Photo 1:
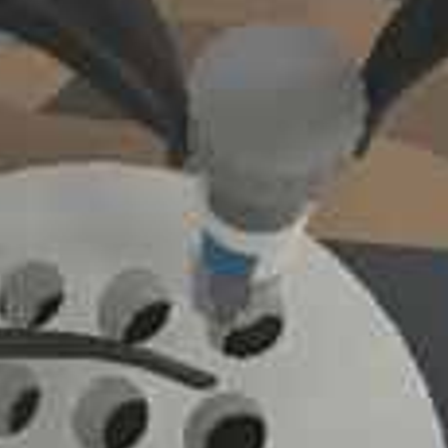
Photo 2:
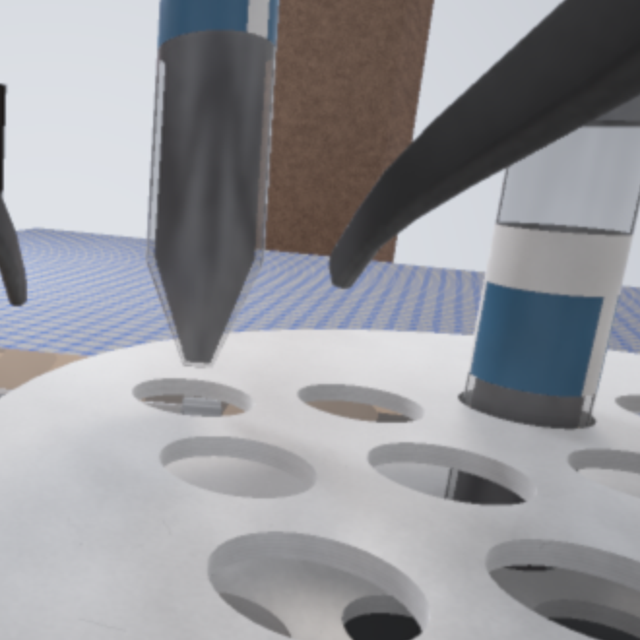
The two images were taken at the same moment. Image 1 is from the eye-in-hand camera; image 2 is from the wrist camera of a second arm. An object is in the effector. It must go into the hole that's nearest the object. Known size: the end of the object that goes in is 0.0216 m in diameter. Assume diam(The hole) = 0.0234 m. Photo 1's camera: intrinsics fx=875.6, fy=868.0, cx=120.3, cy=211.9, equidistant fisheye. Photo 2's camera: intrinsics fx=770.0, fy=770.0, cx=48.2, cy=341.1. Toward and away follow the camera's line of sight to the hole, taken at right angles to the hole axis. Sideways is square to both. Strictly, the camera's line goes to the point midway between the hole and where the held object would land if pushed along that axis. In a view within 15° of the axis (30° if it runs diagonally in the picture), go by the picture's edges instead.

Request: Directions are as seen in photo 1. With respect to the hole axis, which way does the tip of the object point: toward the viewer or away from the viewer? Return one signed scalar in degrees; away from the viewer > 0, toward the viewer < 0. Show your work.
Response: Tip at (225, 307)
50 mm back along its center line: (241, 247)
If it were straight, that would be at (187, 236)
The difference has a component of 31.2 px toward the viewer
At about 4.12 px/mm, that's 31.2 / 4.12 = 7.6 mm
Its top leans asin(7.6 / 50) = 9° that way, so its tip points away from the viewer
So: +9

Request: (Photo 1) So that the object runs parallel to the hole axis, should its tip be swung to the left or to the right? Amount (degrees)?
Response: Right, 11°

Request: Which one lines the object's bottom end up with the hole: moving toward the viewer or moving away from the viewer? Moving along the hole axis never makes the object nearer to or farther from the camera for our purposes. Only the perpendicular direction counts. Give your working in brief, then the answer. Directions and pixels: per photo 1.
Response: Photo 1: tip at (225, 307), hole at (243, 318)
Photo 2: tip at (197, 366), hole at (192, 396)
Let g be the gap along the axis, d the offset away from photo 1's camera, and s the offset to the right in photo 1
s ≈ -2.9 mm
In photo 1 it looks 4.8 mm out along the axis: 0.34 g + 0.94 d + 0.02 s = 4.8
In photo 2 it looks 5.5 mm out along the axis: 0.95 g - 0.22 d + 0.2 s = 5.5
Solving: g = 7.0 mm, d = 2.6 mm
So: Toward
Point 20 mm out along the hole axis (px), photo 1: (232, 294)
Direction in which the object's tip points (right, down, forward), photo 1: [0.05, 0.37, 0.93]
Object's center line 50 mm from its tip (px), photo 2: (212, 98)
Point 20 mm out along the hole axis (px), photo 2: (202, 294)
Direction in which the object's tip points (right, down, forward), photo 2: [-0.06, 1.00, 0.01]
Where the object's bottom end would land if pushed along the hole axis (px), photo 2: (194, 402)
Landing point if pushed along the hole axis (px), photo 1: (230, 315)
